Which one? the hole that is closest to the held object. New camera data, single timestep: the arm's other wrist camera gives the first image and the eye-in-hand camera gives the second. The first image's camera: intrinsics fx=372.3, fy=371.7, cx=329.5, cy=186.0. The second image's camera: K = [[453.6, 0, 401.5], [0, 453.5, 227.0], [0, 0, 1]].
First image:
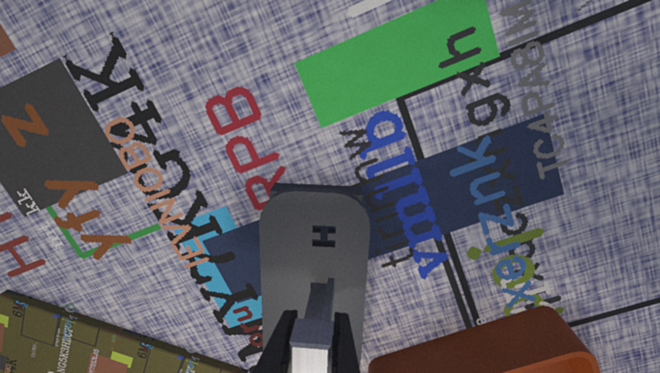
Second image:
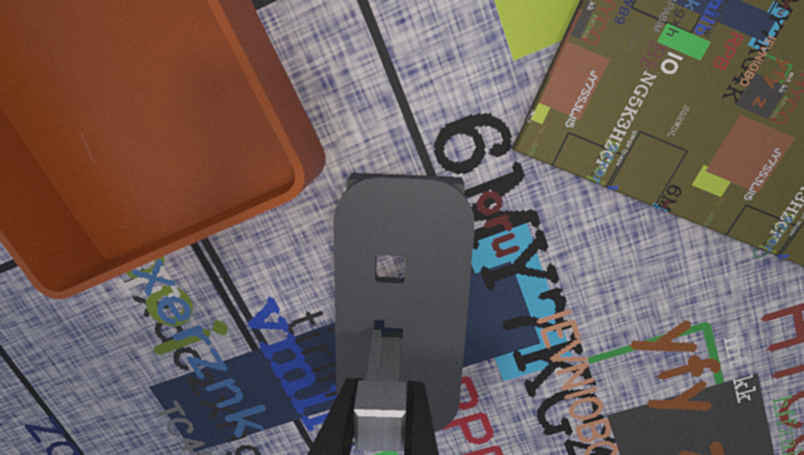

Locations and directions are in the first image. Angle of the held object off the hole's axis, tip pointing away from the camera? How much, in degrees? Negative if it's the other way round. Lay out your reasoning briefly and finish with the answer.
Tip at [323, 286]
30 mm back along its center line: [314, 337]
If it were straight, that would be at [317, 337]
The difference has a component of 0.0 px nearer to the camera
At about 2.47 px/mm, that's 0.0 / 2.47 = 0.0 mm
Its back end leans asin(0.0 / 30) = 0° that way
Answer: 0
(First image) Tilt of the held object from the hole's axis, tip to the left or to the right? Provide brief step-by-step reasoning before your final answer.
Tip at [323, 286]
30 mm back along its center line: [314, 337]
If it were straight, that would be at [317, 337]
The difference has a component of 3.4 px to the left
At about 3.03 px/mm, that's 3.4 / 3.03 = 1.1 mm
Its back end leans asin(1.1 / 30) = 2° that way, so its tip points to the right
Answer: right
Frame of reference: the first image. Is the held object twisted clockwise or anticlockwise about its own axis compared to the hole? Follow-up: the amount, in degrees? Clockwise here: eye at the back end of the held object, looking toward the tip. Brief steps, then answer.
Across its tip, its midline runs from [313, 285] to [332, 286]
Matched to the hole, that would run from [313, 285] to [332, 286]
So it's rolled about 0°
Answer: 0°
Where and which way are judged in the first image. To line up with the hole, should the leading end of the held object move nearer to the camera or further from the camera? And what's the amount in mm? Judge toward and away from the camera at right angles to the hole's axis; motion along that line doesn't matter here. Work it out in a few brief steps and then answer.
The first image: tip at [323, 286], hole at [322, 287]
The second image: tip at [386, 340], hole at [388, 333]
Let g be the gap along the axis, d the offset away from the first image's camera, and s the offset to the right in the first image
s ≈ 0.3 mm
In the first image it looks -0.5 mm out along the axis: 0.56 g + 0.83 d = -0.5
In the second image it looks 2.5 mm out along the axis: 0.53 g - 0.85 d + 0.02 s = 2.5
Solving: g = 1.8 mm, d = -1.8 mm
Answer: further, 1.8 mm
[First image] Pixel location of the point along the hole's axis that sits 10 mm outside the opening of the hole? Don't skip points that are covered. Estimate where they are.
[320, 302]
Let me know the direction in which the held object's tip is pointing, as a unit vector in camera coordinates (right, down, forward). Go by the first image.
[0.08, -0.31, 0.95]
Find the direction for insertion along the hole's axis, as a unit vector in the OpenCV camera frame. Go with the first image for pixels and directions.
[0.05, -0.32, 0.95]
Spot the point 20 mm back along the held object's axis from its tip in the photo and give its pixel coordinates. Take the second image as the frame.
[383, 379]
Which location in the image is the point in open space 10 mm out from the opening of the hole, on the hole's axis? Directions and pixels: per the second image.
[386, 350]
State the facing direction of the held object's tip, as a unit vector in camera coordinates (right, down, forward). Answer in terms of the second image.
[0.01, -0.32, 0.95]
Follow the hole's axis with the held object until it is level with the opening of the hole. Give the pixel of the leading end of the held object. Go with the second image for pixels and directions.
[387, 337]
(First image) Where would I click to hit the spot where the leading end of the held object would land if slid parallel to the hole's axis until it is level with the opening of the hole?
[323, 283]
